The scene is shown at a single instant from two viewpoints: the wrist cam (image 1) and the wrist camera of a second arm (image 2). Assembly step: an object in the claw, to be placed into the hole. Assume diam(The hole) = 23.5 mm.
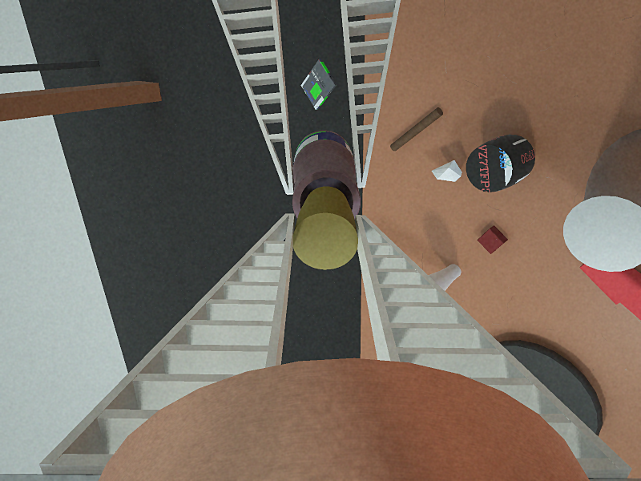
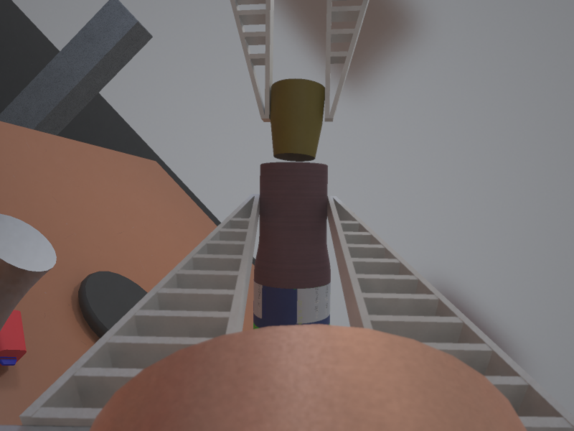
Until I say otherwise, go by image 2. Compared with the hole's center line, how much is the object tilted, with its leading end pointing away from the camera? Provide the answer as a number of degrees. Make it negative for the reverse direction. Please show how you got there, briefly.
Leading end at (294, 157)
30 mm back along its center line: (298, 90)
If it were straight, that would be at (295, 88)
The difference has a component of 1.8 px away from the camera
At about 0.63 px/mm, that's 1.8 / 0.63 = 2.9 mm
Its rear end leans asin(2.9 / 30) = 6° that way, so its leading end points towards the camera
Answer: -6
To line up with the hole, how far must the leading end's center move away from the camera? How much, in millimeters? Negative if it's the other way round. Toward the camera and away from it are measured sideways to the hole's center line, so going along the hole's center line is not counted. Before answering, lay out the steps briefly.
Image 2: leading end at (294, 157), hole at (294, 164)
Image 1: leading end at (326, 206), hole at (326, 203)
Let g be the gap along the axis, d the offset away from image 2's camera, and s the offset to the right in image 2
s ≈ 0.1 mm
In image 2 it looks 3.2 mm out along the axis: 1.0 g - 0.08 d = 3.2
In image 1 it looks 1.2 mm out along the axis: 0.35 g + 0.94 d = 1.2
Solving: g = 3.2 mm, d = 0.1 mm
Answer: -0.1
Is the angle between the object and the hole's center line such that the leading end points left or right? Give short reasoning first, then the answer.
Leading end at (294, 157)
30 mm back along its center line: (298, 90)
If it were straight, that would be at (295, 88)
The difference has a component of 3.0 px right
At about 2.26 px/mm, that's 3.0 / 2.26 = 1.3 mm
Its rear end leans asin(1.3 / 30) = 2° that way, so its leading end points left
Answer: Left
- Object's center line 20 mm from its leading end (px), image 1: (325, 228)
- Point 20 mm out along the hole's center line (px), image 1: (327, 220)
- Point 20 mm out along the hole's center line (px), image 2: (294, 119)
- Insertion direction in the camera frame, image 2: [-0.02, 1.00, 0.05]
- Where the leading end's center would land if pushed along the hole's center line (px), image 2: (294, 164)
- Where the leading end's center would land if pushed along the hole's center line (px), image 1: (326, 203)
